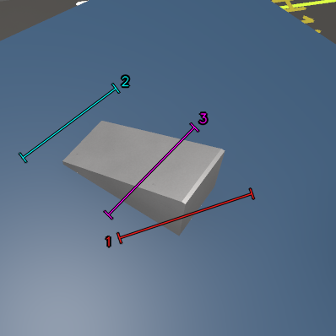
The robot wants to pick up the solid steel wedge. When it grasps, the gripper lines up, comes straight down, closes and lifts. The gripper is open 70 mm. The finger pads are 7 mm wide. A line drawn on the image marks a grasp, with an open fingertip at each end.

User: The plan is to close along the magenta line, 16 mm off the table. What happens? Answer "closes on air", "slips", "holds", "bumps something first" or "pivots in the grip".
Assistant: holds
